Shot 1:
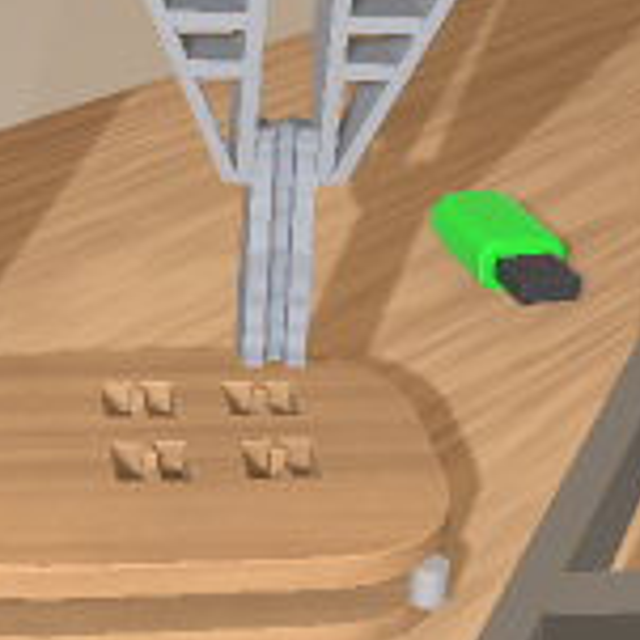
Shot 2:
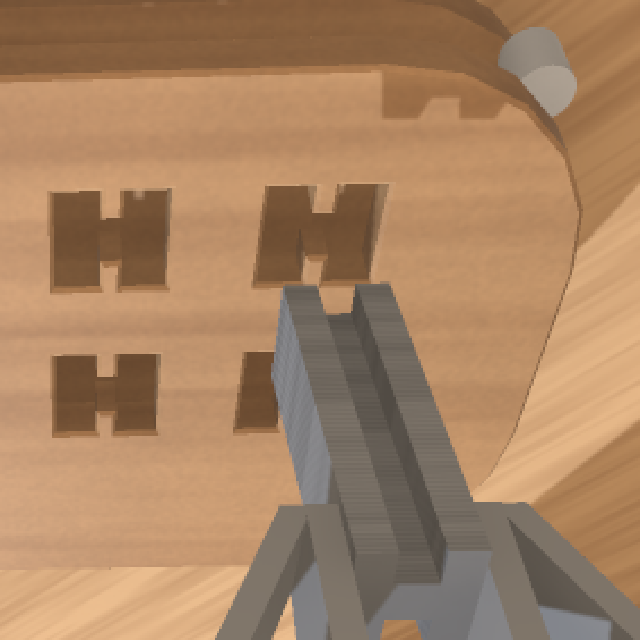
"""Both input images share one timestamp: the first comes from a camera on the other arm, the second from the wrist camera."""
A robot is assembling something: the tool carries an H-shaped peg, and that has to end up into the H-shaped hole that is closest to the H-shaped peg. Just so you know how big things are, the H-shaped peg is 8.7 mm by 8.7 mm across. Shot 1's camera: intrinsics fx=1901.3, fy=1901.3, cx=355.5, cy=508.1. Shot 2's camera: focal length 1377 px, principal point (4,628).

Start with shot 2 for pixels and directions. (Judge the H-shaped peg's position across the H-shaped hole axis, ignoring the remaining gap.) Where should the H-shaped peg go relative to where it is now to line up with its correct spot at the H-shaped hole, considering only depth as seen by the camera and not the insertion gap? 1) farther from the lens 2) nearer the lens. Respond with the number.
2
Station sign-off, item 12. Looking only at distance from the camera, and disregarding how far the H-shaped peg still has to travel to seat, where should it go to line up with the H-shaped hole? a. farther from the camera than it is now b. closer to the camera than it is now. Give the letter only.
b
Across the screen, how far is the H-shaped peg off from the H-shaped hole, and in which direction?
1 mm to the left
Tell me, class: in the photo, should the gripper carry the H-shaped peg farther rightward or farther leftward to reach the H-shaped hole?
It should carry it farther rightward.
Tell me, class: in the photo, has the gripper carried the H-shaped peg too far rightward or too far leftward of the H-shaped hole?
It has carried it too far leftward.
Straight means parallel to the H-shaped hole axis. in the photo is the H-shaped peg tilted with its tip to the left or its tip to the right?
left
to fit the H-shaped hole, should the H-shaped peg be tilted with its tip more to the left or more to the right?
right
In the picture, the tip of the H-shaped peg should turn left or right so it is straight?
right
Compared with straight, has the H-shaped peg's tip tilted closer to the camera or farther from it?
Farther from the camera.
